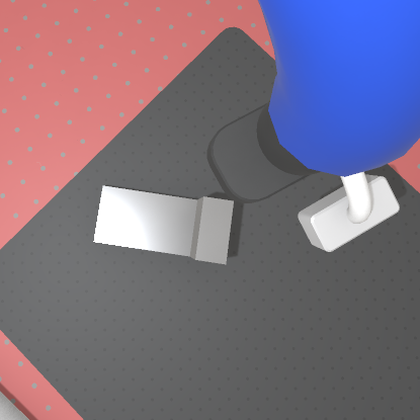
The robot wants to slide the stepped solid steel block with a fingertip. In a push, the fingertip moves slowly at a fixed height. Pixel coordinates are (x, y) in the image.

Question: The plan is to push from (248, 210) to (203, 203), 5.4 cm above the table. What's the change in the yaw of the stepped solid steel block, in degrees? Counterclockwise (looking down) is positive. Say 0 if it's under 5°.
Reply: 18

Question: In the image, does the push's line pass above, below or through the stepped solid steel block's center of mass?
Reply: Above it

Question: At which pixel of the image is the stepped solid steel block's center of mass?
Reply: (180, 225)
